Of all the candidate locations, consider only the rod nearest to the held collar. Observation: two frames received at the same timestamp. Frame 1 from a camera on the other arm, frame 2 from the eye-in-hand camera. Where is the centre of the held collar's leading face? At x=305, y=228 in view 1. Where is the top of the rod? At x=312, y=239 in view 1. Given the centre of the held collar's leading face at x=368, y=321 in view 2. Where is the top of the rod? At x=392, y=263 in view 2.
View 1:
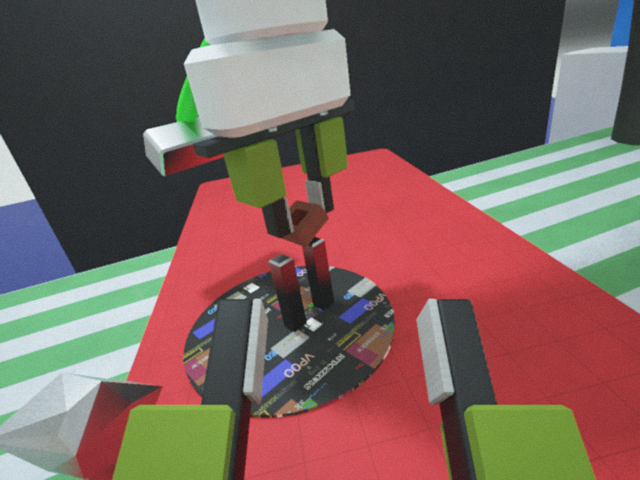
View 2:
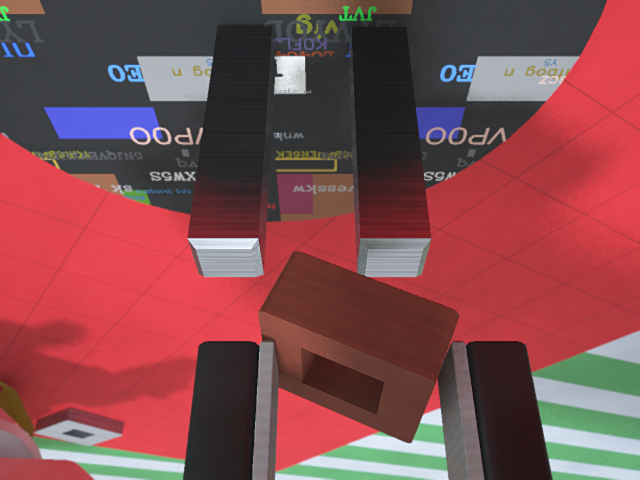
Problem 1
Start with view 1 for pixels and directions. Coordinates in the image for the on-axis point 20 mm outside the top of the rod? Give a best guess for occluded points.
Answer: x=307, y=210
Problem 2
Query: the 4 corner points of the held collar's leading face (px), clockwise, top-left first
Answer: x=304, y=211, x=330, y=217, x=306, y=247, x=280, y=238
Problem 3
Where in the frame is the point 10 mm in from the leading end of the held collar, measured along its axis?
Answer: x=297, y=217
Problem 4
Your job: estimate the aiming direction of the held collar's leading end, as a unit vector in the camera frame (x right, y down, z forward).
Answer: [0.44, 0.64, 0.63]
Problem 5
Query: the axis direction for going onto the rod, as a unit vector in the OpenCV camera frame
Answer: [0.14, 0.87, 0.46]
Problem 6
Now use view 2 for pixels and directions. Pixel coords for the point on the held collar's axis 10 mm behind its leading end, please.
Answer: x=341, y=379
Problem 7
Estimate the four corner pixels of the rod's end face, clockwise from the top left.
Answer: x=368, y=249, x=423, y=249, x=416, y=276, x=364, y=276
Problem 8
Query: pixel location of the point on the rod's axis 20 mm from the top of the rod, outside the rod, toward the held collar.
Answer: x=402, y=387
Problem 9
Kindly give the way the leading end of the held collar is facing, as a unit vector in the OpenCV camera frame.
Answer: [0.41, -0.74, 0.53]
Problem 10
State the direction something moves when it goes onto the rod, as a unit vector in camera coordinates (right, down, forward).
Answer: [0.00, -0.83, 0.55]
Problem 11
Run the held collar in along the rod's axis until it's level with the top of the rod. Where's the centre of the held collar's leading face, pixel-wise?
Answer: x=365, y=263
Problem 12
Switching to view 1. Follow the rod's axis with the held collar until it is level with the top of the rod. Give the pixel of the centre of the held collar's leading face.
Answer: x=307, y=242
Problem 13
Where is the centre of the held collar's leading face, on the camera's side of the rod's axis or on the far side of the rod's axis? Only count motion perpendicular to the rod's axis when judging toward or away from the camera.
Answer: Camera's side
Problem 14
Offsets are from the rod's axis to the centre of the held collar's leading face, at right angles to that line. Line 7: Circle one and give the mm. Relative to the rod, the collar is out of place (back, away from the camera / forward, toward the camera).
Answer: Forward, toward the camera, 3 mm
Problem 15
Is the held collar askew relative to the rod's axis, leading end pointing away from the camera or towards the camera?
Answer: Away
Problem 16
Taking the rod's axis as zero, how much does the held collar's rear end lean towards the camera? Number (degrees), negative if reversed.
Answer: +13.7
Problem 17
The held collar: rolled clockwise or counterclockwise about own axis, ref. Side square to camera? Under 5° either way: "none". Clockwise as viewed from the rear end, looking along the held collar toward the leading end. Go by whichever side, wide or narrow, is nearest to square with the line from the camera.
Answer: Counterclockwise
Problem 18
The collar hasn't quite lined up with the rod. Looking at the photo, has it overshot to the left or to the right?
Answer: It has overshot to the left.
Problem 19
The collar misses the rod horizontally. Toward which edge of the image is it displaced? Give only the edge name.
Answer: left
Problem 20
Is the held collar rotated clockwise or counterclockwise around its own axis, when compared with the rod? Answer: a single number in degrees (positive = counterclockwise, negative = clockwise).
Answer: 0.0
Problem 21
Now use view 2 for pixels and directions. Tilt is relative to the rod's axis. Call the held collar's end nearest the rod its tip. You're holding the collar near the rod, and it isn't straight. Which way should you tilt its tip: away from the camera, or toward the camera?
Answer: toward
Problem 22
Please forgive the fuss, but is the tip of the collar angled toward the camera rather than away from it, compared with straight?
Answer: No
